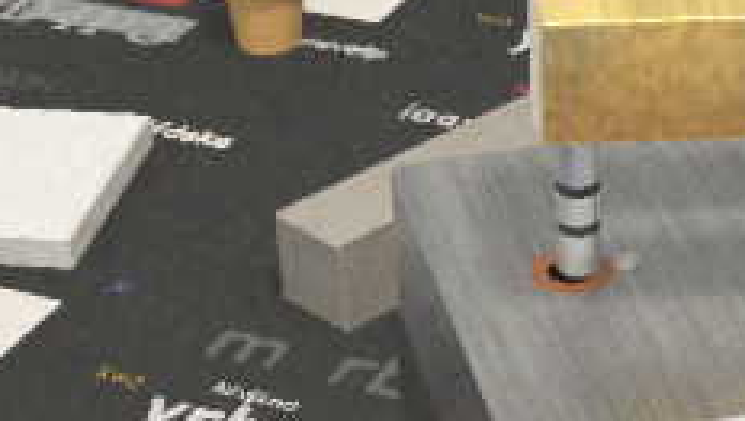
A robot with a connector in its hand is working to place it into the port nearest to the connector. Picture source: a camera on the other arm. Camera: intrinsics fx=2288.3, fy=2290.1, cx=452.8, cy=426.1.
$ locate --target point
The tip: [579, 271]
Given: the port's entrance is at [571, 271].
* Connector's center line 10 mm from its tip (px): [577, 162]
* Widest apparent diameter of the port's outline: 48 px
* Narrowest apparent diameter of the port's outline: 25 px
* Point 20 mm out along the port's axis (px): [567, 47]
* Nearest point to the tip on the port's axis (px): [571, 270]
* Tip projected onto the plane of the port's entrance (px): [579, 273]

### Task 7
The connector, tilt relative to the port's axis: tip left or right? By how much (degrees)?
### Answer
0°

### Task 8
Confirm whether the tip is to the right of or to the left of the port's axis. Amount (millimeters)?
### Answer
1 mm right

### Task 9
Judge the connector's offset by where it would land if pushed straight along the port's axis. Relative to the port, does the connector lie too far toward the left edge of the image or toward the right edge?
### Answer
It lies too far toward the right edge.
